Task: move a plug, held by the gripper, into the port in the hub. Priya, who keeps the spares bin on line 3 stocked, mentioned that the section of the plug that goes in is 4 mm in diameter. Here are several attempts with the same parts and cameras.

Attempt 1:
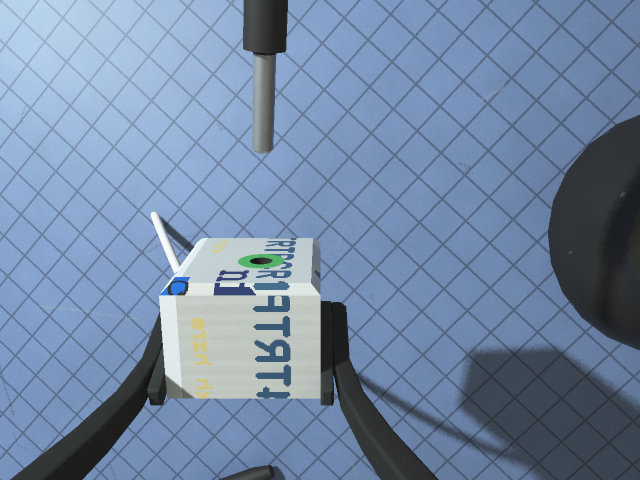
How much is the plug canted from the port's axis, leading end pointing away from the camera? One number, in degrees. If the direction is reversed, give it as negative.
11
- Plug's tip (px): x=262, y=151
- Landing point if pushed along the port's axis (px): x=265, y=265

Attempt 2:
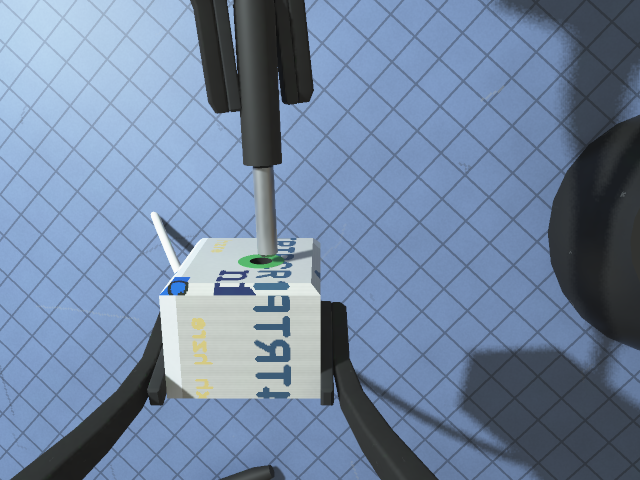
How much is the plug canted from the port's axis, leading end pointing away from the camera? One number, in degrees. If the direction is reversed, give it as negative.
-1
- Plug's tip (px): x=267, y=255
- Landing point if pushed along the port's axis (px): x=268, y=262
